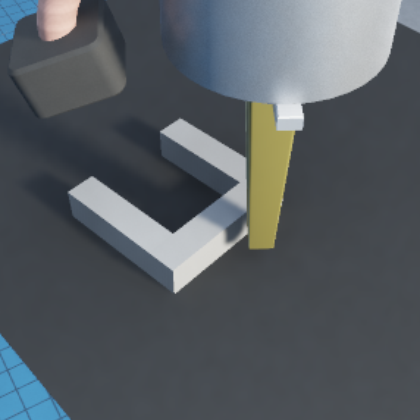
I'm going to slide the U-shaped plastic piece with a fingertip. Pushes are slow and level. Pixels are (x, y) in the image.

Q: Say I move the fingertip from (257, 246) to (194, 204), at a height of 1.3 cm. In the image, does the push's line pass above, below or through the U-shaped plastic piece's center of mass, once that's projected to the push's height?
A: Through it

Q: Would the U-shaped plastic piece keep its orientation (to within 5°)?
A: Yes
